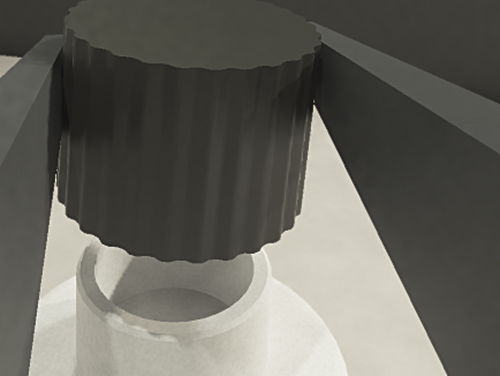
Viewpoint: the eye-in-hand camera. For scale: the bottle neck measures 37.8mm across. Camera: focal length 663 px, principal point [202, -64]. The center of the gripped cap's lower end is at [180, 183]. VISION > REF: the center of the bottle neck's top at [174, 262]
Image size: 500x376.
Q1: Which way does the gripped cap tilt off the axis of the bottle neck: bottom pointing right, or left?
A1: Left

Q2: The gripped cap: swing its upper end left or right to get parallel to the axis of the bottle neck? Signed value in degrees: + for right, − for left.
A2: -3

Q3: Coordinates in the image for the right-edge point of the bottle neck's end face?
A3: [267, 263]

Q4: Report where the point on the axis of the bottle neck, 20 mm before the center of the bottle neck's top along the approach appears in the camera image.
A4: [176, 167]

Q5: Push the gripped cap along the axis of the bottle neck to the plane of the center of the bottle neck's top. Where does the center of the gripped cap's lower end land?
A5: [177, 281]

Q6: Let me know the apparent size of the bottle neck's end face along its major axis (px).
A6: 188 px

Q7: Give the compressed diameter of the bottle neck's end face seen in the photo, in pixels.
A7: 125 px

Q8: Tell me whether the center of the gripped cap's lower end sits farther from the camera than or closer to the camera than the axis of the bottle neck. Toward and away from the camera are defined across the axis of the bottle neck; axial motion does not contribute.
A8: Closer

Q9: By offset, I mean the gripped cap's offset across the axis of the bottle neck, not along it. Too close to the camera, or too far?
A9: Too close.

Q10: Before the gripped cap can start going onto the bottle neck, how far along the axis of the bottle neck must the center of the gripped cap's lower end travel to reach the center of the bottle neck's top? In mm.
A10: 19.9 mm

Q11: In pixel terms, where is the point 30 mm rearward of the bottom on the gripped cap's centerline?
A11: [193, 24]
